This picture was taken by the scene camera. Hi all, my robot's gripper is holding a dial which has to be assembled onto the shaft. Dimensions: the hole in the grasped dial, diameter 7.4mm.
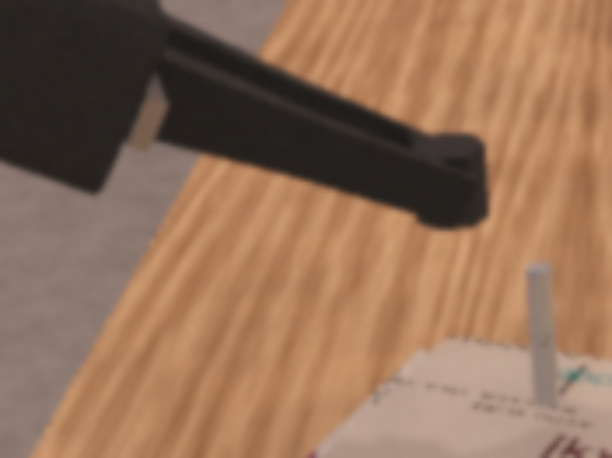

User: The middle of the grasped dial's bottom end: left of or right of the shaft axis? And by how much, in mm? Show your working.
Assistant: Bottom at [452, 217], shaft at [538, 268]
Gap along the axis ≈ 11.0 mm
Pushed straight on, it lands at [455, 254]
Its miss has a component of 82.1 px left
Scale that way ≈ 3.73 px/mm
Offset = 82.1 / 3.73 = 22.0 mm
=> 22.0 mm left
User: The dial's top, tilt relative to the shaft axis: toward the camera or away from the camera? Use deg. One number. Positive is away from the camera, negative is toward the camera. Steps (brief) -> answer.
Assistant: If it were straight, the dial would be seen about 68° from end-on
It's seen about 67° from end-on
Its top leans 68 - 67 = 1° toward the camera, so its bottom points away from the camera
=> -1
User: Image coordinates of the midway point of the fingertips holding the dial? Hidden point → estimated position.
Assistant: [456, 185]
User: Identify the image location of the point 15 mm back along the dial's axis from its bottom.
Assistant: [449, 165]
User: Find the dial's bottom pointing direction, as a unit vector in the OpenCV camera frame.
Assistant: [0.08, 0.97, 0.25]
